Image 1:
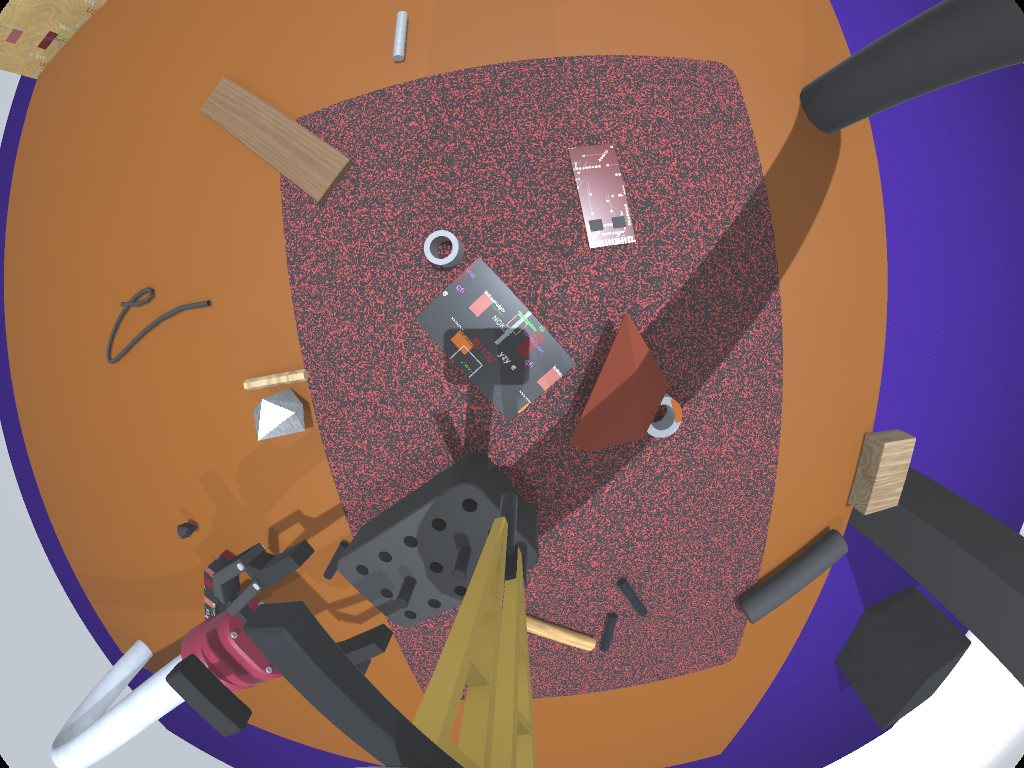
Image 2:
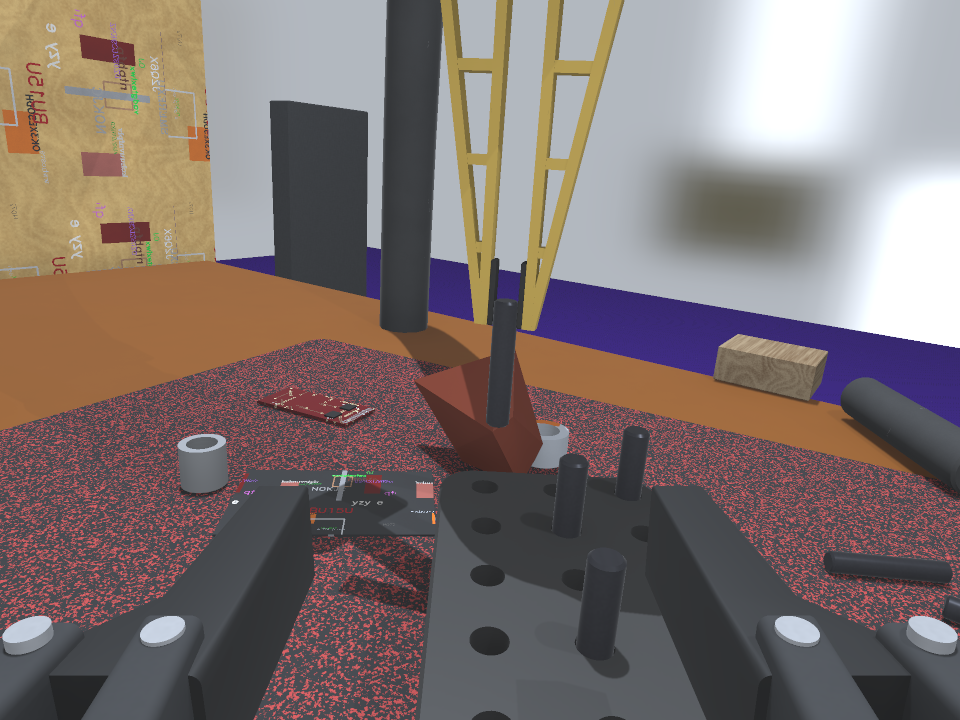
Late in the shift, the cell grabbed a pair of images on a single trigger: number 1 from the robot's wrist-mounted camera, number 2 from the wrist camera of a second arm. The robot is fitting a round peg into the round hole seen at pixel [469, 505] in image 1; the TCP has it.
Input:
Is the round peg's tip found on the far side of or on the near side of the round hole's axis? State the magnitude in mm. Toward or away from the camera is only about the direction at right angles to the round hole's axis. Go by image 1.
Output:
16.0 mm to the near side
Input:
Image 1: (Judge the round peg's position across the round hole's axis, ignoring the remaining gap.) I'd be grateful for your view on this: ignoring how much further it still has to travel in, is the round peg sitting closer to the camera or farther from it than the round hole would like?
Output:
closer
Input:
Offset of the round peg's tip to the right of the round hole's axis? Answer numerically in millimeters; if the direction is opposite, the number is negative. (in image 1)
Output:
+20.0
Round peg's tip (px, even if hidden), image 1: x=509, y=497
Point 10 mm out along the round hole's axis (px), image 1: x=467, y=514
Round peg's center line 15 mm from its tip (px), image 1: x=508, y=512
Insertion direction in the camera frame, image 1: [0.04, -0.22, 0.98]
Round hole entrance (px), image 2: x=484, y=486
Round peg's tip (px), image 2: x=497, y=423
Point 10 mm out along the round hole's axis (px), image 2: x=486, y=458
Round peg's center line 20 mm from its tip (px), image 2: x=501, y=370
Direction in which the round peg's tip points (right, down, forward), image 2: [-0.06, 0.95, 0.29]
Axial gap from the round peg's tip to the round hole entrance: 11.6 mm
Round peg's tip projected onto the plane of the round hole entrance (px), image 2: x=494, y=453
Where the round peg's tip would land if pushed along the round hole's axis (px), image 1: x=510, y=487
